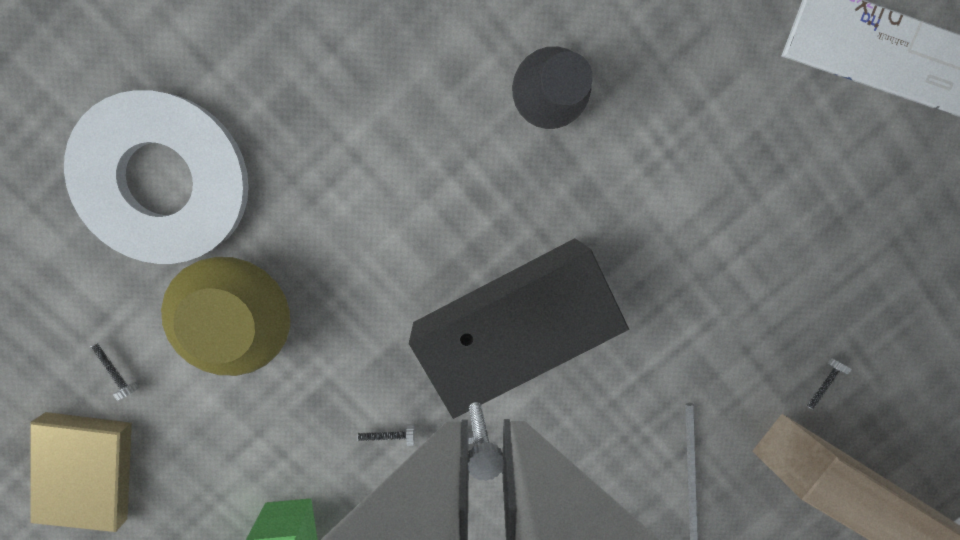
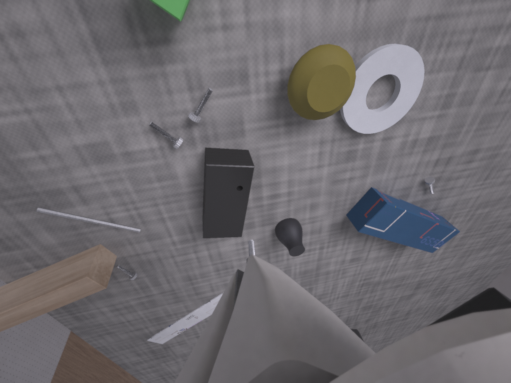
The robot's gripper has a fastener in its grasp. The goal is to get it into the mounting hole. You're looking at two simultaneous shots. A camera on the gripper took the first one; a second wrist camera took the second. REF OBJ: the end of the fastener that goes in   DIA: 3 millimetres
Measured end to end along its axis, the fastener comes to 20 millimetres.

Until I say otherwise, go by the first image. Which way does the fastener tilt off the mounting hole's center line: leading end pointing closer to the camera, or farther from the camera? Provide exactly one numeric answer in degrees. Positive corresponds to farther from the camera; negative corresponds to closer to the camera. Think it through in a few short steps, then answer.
If it were straight, the fastener would be seen about 27° from end-on
It's seen about 34° from end-on
Its back end leans 34 - 27 = 7° farther from the camera, so its leading end points closer to the camera
Answer: -7
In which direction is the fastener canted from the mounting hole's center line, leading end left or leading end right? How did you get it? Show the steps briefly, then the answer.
Leading end at (475, 407)
10 mm back along its center line: (480, 434)
If it were straight, that would be at (477, 430)
The difference has a component of 2.4 px right
At about 4.82 px/mm, that's 2.4 / 4.82 = 0.5 mm
Its back end leans asin(0.5 / 10) = 3° that way, so its leading end points left
Answer: Left
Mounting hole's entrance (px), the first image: (466, 339)
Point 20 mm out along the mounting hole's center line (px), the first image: (469, 365)
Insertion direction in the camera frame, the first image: [-0.06, -0.22, 0.97]
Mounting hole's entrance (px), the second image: (239, 188)
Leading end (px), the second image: (251, 241)
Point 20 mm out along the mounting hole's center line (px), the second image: (244, 208)
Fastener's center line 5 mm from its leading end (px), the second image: (251, 249)
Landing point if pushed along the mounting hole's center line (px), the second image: (238, 188)
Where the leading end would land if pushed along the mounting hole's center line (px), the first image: (468, 340)
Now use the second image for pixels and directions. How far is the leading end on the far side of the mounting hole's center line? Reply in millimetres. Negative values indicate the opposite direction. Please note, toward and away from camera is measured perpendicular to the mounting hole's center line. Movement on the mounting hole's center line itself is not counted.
0.2
